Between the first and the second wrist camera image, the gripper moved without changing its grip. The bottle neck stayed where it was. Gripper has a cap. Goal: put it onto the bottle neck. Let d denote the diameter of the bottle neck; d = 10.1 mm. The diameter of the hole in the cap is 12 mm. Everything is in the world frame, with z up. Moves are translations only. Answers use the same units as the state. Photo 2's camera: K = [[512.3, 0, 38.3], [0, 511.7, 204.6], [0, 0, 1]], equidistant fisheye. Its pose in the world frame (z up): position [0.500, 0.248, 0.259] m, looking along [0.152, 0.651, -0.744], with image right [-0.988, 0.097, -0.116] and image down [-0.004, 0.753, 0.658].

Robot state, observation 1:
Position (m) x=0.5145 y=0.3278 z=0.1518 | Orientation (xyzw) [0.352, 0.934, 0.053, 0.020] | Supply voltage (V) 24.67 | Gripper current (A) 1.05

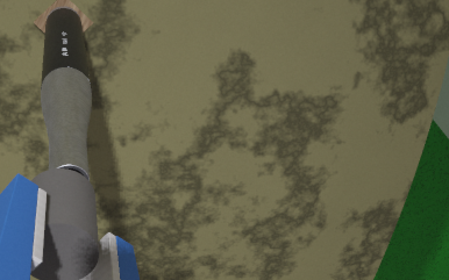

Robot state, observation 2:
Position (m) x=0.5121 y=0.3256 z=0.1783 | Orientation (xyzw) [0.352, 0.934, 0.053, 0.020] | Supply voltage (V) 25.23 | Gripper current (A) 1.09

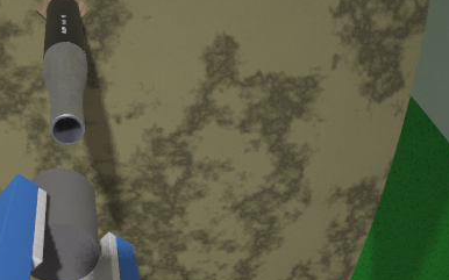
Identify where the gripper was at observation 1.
x=0.5145 y=0.3278 z=0.1518
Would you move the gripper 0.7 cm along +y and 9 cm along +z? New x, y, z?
x=0.5121 y=0.3326 z=0.2683
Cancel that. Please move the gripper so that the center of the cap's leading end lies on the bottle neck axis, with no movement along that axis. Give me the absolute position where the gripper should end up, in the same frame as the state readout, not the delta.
x=0.5098 y=0.3223 z=0.1778
